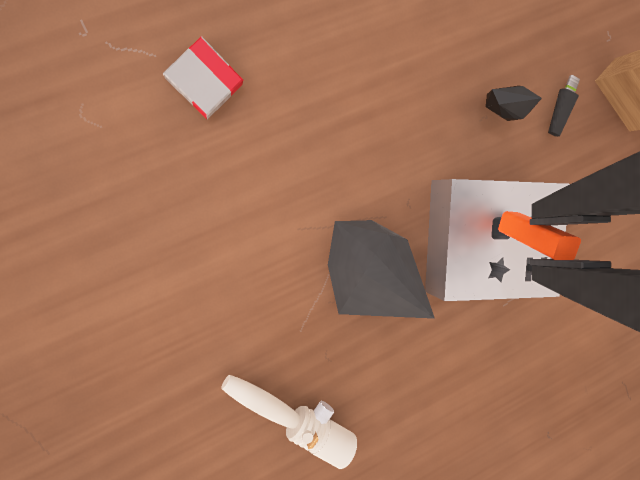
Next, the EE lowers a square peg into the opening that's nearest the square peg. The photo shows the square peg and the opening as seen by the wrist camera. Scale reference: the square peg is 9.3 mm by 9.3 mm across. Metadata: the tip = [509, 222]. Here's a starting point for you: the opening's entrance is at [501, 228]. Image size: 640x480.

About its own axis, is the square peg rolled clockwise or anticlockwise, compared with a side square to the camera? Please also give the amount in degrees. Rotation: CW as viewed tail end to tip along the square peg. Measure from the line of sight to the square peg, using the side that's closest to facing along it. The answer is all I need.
anticlockwise, 17 degrees
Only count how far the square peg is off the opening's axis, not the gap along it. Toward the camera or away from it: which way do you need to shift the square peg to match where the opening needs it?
Toward
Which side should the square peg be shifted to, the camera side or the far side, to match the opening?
The camera side, 1.5 mm.
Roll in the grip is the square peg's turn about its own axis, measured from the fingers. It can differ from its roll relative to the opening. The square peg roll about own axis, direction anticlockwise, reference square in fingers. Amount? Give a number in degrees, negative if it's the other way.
-4
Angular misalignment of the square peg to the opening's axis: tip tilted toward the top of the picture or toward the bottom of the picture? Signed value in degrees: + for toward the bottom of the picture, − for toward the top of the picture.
-13
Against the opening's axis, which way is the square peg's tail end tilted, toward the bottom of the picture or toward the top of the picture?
down
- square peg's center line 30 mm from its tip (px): [561, 246]
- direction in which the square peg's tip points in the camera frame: [-0.19, -0.34, 0.92]
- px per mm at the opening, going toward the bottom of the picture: 2.3
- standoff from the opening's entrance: 2.6 mm
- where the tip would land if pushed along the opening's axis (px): [505, 221]
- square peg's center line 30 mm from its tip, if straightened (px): [567, 228]
